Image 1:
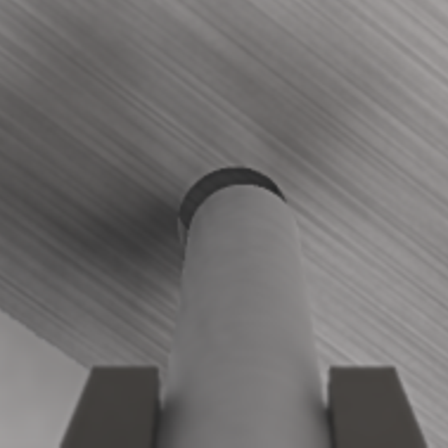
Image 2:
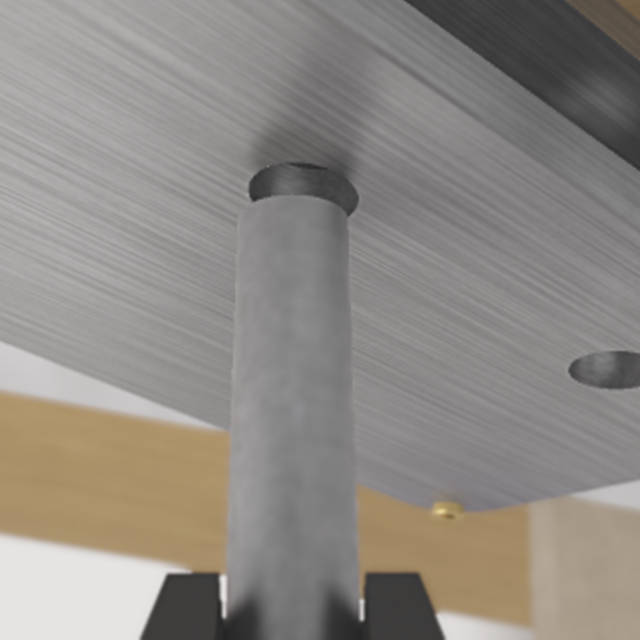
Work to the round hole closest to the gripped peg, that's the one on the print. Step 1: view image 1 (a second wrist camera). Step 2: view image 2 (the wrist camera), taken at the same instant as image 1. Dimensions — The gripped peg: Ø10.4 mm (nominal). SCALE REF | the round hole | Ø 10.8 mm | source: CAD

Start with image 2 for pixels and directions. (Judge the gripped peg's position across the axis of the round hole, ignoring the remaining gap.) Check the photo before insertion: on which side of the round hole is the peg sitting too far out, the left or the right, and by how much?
The left, 1 mm
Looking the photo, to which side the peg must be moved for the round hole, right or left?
Right
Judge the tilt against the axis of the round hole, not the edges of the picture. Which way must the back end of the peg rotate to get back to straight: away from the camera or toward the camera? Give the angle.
Toward the camera, 5°
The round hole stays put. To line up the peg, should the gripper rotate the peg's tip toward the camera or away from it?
Rotate the tip 5° away from the camera.
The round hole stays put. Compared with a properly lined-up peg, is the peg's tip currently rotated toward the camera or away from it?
The tip is rotated 5° toward the camera.
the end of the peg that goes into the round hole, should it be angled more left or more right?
right
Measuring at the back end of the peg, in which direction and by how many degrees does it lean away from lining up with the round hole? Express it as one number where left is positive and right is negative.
-7°
